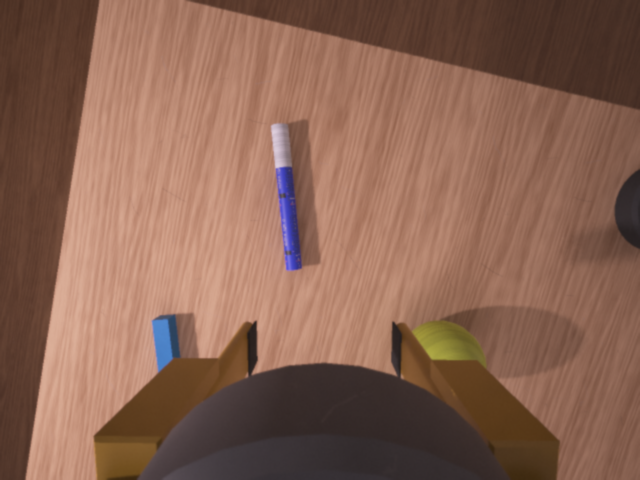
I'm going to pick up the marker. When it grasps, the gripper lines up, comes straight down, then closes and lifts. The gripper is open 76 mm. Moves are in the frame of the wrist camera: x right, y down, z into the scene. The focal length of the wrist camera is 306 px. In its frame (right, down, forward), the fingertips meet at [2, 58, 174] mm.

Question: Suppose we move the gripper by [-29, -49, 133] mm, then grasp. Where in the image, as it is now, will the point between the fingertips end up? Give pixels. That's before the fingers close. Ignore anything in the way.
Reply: [293, 248]

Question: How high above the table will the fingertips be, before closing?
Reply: 6 mm

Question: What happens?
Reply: It's held firmly, and lifts cleanly.

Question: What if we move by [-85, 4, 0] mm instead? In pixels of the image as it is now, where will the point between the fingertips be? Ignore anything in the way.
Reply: [175, 348]

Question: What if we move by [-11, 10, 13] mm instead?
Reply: [305, 350]

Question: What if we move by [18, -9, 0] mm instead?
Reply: [356, 326]

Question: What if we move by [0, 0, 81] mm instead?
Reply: [322, 309]

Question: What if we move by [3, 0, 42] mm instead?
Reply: [327, 321]

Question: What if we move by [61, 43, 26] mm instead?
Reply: [417, 394]

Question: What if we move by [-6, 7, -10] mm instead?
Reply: [312, 361]

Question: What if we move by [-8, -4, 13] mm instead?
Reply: [310, 327]
